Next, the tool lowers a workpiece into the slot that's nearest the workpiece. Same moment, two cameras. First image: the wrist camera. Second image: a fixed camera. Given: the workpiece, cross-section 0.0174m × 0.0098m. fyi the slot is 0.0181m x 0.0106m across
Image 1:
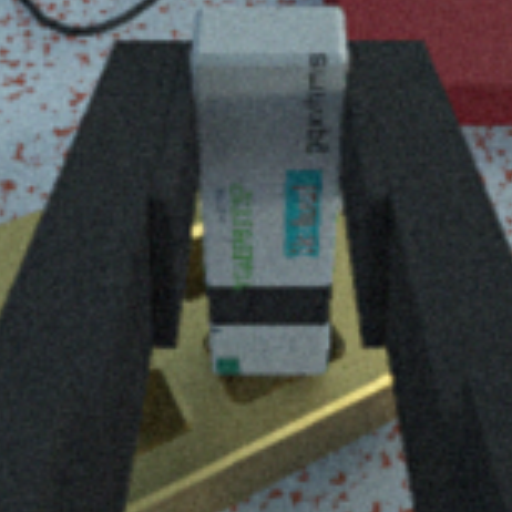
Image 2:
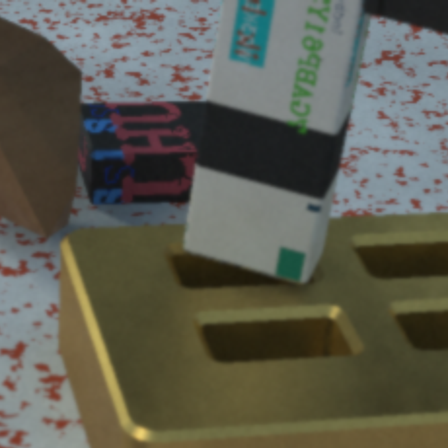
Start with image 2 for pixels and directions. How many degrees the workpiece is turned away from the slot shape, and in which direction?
29° clockwise
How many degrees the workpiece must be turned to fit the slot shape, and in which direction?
29° counterclockwise
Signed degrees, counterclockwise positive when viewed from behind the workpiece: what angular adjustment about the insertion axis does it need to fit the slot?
+29
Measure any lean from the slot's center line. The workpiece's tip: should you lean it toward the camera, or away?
toward
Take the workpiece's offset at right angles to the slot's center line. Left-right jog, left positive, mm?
1.1 mm
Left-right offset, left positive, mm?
-1.1 mm
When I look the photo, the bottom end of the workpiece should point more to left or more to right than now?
right
